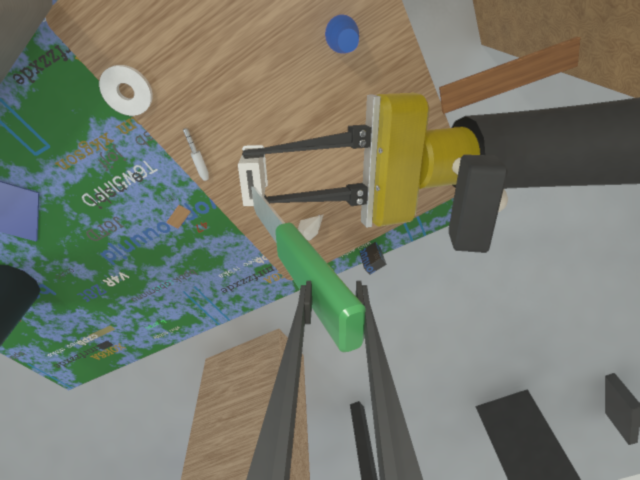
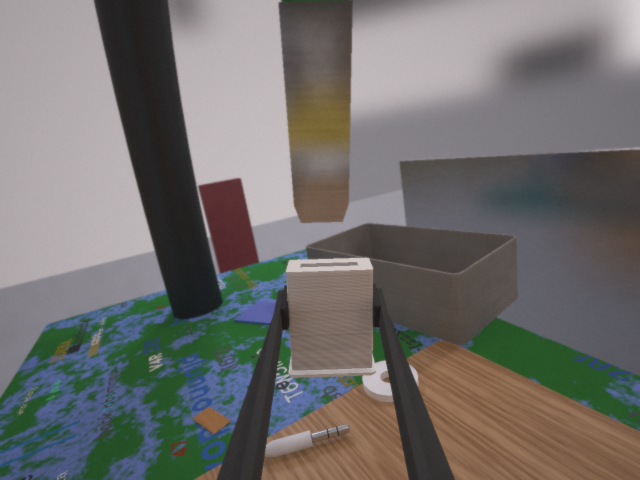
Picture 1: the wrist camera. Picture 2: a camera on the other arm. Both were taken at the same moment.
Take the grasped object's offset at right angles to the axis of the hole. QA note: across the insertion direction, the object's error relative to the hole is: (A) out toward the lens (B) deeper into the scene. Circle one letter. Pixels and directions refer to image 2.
A
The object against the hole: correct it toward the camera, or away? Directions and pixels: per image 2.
away
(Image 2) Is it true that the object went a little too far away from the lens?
No
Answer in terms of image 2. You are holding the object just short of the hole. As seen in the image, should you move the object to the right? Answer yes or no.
Yes
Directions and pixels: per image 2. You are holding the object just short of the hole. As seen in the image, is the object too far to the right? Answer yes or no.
No
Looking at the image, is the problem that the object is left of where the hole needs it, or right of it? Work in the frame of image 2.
It's left of it.
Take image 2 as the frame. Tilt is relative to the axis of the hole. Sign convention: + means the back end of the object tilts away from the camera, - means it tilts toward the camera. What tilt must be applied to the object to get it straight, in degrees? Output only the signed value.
+19
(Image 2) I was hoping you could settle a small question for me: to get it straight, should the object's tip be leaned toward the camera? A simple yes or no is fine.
Yes
